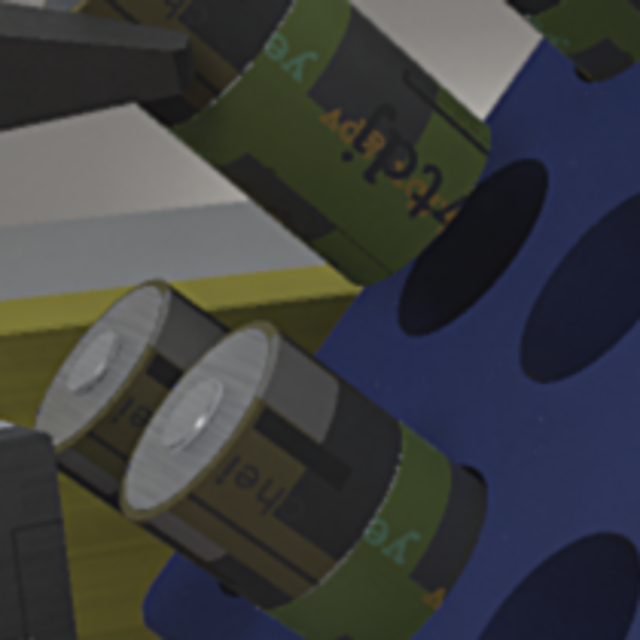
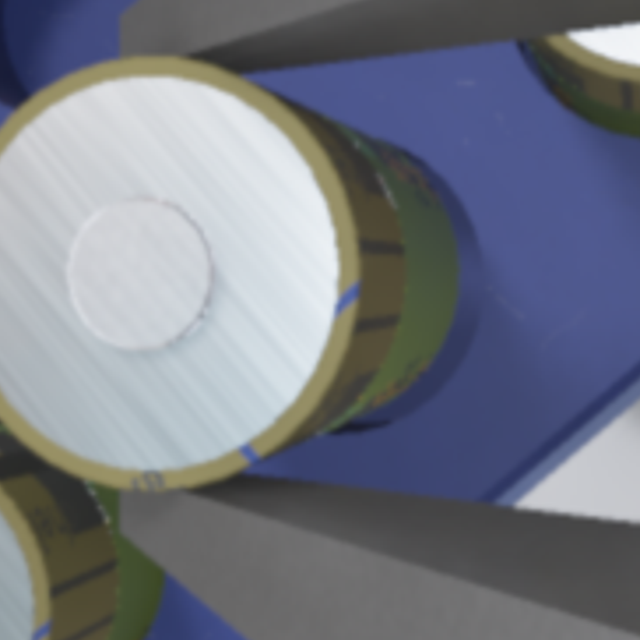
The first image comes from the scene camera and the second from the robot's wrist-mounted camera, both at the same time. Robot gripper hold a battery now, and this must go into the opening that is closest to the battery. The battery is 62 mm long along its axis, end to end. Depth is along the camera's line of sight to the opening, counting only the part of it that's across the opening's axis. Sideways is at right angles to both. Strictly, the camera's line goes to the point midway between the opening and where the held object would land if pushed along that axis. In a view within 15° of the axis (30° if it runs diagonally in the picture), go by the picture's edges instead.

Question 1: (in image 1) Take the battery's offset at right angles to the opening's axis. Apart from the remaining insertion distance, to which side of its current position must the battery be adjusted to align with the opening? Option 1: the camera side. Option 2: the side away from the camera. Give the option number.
2
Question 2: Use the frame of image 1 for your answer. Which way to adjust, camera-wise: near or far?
Far.
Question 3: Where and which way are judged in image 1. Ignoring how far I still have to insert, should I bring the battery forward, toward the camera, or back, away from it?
I should bring it back.
